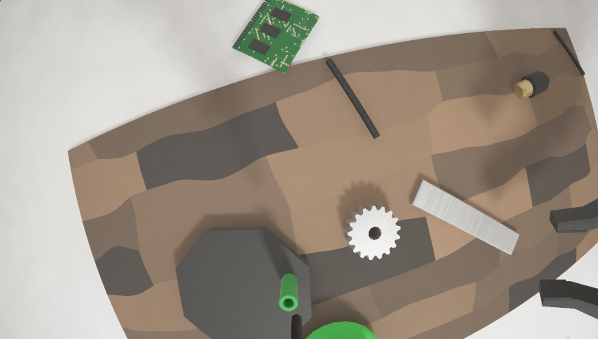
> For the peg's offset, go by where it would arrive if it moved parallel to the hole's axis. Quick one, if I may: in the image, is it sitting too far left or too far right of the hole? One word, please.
right

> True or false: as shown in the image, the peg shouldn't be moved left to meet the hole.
False
